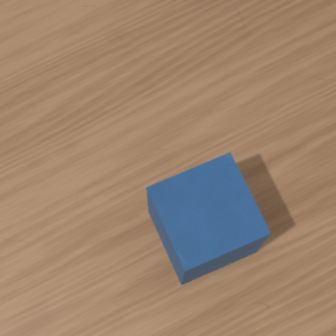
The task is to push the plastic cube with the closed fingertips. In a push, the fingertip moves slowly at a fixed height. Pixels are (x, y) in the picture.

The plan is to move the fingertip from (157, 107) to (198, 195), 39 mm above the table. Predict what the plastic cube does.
It slides along with almost no turn.
